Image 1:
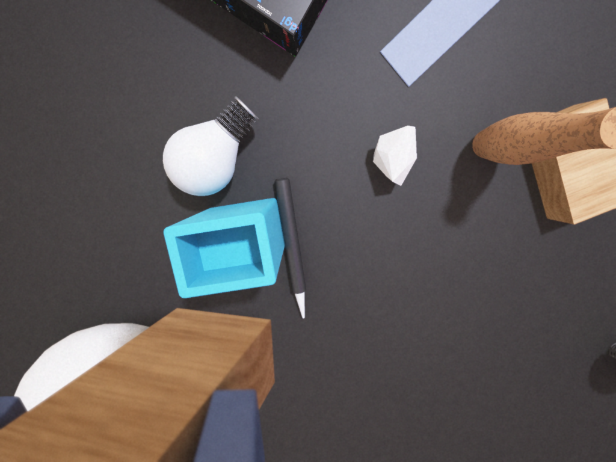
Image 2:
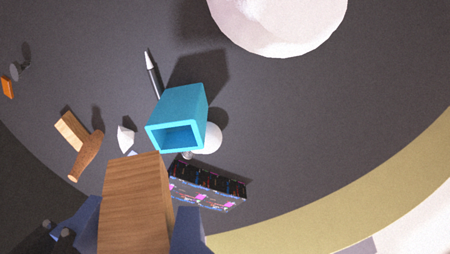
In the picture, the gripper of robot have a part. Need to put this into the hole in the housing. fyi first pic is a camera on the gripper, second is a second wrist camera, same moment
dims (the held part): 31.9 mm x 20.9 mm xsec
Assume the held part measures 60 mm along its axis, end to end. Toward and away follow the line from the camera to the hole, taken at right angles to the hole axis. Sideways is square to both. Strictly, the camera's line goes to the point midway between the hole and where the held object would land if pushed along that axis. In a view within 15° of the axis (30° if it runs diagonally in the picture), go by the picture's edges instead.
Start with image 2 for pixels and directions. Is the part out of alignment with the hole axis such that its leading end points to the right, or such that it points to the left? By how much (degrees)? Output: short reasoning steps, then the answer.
Leading end at [138, 166]
50 mm back along its center line: [140, 247]
If it were straight, that would be at [114, 246]
The difference has a component of 26.6 px to the right
At about 2.21 px/mm, that's 26.6 / 2.21 = 12.0 mm
Its tail end leans asin(12.0 / 50) = 14° that way, so its leading end points to the left
Final answer: left, 14°
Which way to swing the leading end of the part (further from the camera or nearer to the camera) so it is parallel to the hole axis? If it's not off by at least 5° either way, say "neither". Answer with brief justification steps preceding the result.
If it were straight, the part would be seen about 57° from end-on
It's seen about 47° from end-on
Its tail end leans 57 - 47 = 10° nearer to the camera, so its leading end points further from the camera
Final answer: nearer
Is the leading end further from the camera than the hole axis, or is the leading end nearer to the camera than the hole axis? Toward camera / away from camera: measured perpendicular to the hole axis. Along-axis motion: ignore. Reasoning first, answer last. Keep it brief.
Image 2: leading end at [138, 166], hole at [174, 138]
Image 1: leading end at [225, 343], hole at [220, 256]
Let g be the gap along the axis, d the offset away from image 2's camera, and s the offset to the right in image 2
s ≈ -17.6 mm
In image 2 it looks 22.8 mm out along the axis: 0.7 g + 0.71 d + 0.06 s = 22.8
In image 1 it looks 18.7 mm out along the axis: 0.36 g - 0.89 d + 0.27 s = 18.7
Solving: g = 43.1 mm, d = -8.9 mm
Final answer: nearer
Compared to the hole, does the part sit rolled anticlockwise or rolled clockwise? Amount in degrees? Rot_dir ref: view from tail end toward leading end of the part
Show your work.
Across its leading end, its midline runs from [116, 170] to [162, 161]
Matched to the hole, that would run from [118, 173] to [161, 159]
So it's rolled about 8° clockwise
Final answer: clockwise, 8°
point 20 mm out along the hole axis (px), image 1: [206, 271]
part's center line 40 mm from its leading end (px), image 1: [120, 455]
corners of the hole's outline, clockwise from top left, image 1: [174, 236], [254, 224], [264, 276], [187, 288]
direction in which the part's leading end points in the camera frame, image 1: [0.28, -0.23, 0.93]
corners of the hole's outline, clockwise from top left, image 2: [150, 130], [190, 124], [198, 146], [160, 150]
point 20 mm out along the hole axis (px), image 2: [169, 156]
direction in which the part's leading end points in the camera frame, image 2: [-0.31, -0.56, 0.77]
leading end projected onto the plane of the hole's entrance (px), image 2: [156, 123]
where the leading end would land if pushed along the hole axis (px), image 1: [249, 291]
